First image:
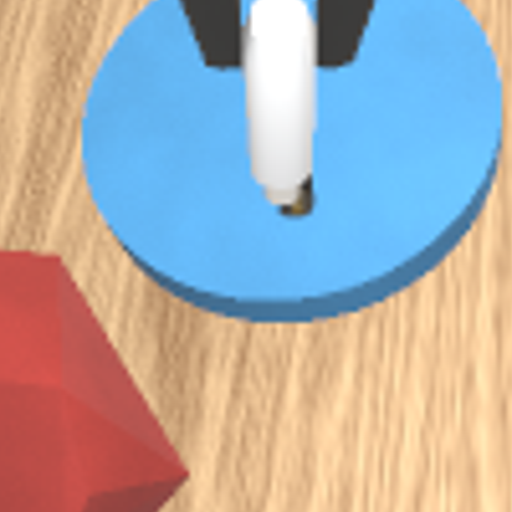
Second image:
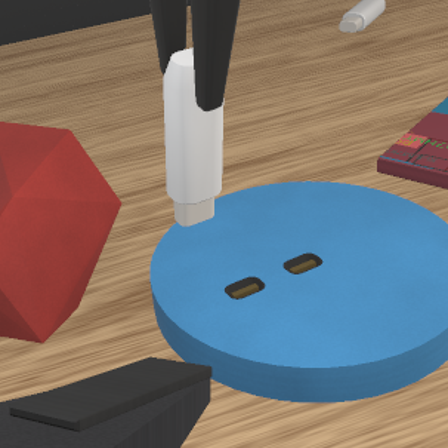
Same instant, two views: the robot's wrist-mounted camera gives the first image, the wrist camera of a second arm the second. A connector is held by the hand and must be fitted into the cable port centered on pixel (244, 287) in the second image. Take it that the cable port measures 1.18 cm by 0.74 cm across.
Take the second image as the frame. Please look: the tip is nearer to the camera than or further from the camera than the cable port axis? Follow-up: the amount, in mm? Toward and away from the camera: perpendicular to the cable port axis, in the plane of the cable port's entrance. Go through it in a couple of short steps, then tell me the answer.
The second image: tip at (194, 216), cable port at (244, 287)
The first image: tip at (281, 180), cable port at (295, 193)
Let g be the gap along the axis, d the offset away from the second image's camera, and s the offset to the right in the second image
s ≈ -13.4 mm
In the second image it looks 21.2 mm out along the axis: 0.8 g + 0.6 d + 0.02 s = 21.2
In the first image it looks -1.9 mm across the axis (right is positive): -0.75 d + 0.67 s = -1.9
Solving: g = 33.9 mm, d = -9.4 mm
Answer: nearer, 9.4 mm
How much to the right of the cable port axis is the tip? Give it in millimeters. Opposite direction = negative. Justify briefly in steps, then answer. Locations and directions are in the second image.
Tip at (194, 216), cable port at (244, 287)
Gap along the axis ≈ 33.9 mm
Pushed straight in, it lands at (203, 309)
Its miss has a component of 42.6 px to the left
Scale that way ≈ 3.18 px/mm
Offset = 42.6 / 3.18 = 13.4 mm
Answer: -13.4
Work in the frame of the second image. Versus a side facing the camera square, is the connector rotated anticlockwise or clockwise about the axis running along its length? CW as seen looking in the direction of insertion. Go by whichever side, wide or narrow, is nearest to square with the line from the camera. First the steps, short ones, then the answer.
Across its tip, its midline runs from (177, 222) to (211, 210)
Square to the camera, that would run from (174, 216) to (214, 216)
So it's rolled about 30° anticlockwise
Answer: anticlockwise
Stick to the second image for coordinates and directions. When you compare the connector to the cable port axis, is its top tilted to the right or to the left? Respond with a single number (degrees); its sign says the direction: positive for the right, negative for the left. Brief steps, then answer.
Tip at (194, 216)
30 mm back along its center line: (193, 127)
If it were straight, that would be at (184, 121)
The difference has a component of 9.0 px to the right
At about 3.74 px/mm, that's 9.0 / 3.74 = 2.4 mm
Its top leans asin(2.4 / 30) = 5° that way, so its tip points to the left
Answer: 5
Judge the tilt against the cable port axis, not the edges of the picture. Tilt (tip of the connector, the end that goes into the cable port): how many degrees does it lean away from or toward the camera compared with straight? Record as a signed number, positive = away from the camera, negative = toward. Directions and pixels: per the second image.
7°
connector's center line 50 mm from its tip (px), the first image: (278, 21)
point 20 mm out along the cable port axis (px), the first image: (282, 149)
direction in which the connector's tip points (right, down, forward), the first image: [0.03, 0.50, 0.87]
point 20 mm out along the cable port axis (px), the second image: (241, 235)
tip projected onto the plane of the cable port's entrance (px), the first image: (305, 254)
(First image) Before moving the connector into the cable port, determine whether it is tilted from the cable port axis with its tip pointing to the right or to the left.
left
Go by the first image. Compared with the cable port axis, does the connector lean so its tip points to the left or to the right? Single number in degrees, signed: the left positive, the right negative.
8
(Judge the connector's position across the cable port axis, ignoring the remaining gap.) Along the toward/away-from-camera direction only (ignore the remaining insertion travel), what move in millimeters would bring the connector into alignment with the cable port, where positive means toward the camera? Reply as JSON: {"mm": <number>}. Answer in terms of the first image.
{"mm": -16.2}
